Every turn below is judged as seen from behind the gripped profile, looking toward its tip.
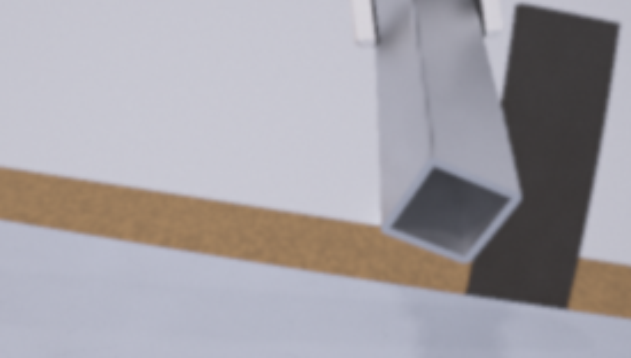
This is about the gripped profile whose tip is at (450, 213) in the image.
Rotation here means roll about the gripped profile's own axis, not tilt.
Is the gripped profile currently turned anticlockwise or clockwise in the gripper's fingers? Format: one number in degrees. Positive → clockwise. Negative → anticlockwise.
-26
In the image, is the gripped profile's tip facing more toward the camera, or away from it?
Toward
